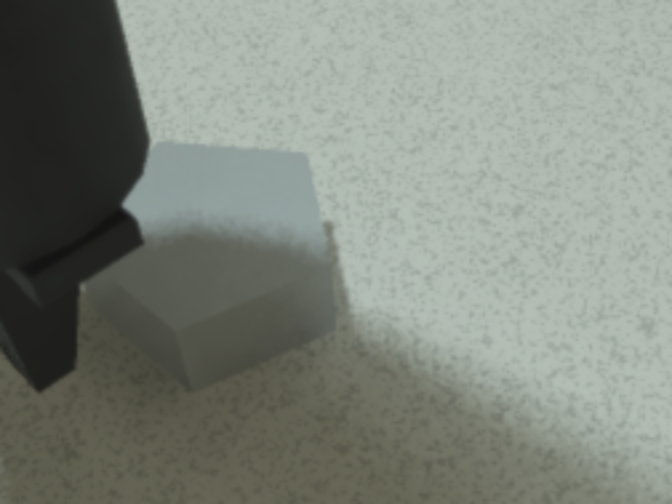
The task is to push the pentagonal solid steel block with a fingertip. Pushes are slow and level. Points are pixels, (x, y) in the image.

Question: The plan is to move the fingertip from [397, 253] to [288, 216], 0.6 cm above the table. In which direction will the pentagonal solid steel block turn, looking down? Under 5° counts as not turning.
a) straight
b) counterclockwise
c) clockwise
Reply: b
